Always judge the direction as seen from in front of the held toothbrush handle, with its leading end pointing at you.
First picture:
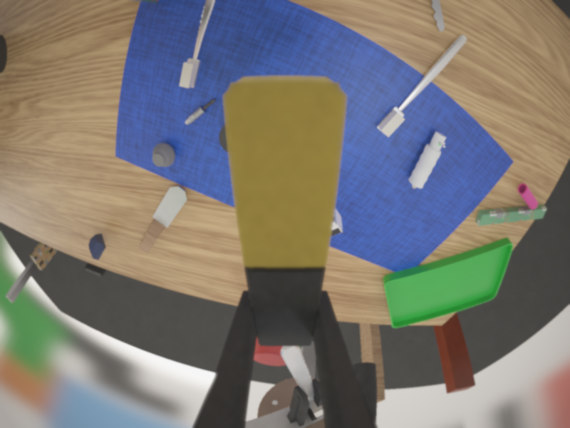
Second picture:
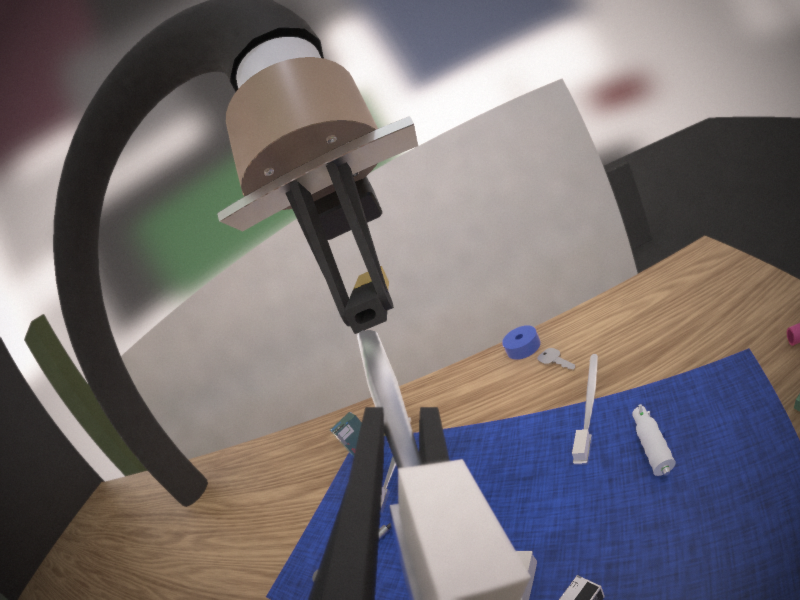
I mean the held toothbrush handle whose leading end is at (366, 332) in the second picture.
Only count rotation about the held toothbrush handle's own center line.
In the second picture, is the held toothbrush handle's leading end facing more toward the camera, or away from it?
Away

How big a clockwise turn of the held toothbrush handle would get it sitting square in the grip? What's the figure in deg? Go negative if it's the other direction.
-1

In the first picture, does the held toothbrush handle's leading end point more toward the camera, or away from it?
Toward
